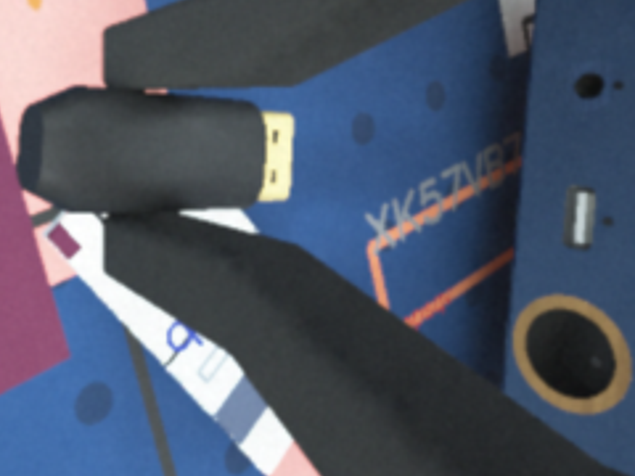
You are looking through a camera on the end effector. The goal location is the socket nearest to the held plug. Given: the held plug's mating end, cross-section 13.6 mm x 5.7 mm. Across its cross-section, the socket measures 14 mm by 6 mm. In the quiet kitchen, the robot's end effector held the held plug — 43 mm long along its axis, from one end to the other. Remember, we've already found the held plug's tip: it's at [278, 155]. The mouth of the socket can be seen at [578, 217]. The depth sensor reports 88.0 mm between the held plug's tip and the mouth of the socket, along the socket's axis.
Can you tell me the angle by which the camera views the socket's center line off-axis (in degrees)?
27°
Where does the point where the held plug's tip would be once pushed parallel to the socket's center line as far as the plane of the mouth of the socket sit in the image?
[580, 197]
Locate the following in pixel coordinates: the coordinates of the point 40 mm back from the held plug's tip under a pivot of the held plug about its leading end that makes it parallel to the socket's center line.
[43, 122]
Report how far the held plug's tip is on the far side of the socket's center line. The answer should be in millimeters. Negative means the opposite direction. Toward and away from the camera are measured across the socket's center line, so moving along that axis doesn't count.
-0.1
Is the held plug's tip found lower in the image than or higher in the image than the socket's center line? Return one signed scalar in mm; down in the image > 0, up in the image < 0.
-4.3
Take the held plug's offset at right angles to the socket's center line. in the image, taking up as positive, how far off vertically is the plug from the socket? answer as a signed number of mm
+4.3 mm
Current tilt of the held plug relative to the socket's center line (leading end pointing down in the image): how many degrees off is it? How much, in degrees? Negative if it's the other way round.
-4
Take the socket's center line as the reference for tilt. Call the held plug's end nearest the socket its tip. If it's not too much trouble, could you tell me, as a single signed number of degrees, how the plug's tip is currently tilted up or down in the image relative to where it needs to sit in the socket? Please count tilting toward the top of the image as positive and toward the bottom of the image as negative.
+4°
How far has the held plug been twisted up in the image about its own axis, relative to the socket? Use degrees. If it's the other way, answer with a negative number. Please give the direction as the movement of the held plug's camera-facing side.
0
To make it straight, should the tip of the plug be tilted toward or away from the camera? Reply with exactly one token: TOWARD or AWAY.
TOWARD
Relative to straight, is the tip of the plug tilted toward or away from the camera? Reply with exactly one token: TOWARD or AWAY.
AWAY
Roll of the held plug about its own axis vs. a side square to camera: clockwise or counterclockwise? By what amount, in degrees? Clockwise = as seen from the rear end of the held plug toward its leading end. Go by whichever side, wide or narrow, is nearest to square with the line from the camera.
Clockwise, 3°
